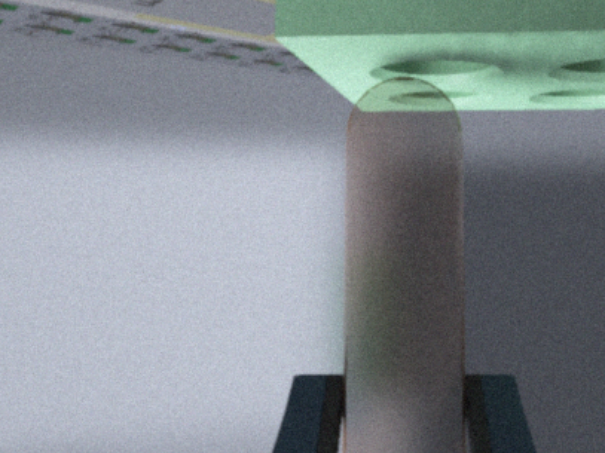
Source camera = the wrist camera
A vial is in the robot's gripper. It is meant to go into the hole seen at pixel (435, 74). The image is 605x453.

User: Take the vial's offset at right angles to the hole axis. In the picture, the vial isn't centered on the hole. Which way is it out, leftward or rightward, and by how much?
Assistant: Leftward, 5.1 mm
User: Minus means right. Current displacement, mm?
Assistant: 5.1 mm
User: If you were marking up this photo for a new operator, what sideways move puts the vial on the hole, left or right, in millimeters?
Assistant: Right, 5.1 mm
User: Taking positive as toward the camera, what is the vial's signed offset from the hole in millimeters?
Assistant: +11.8 mm
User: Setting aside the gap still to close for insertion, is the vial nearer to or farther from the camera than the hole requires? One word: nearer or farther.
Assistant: nearer
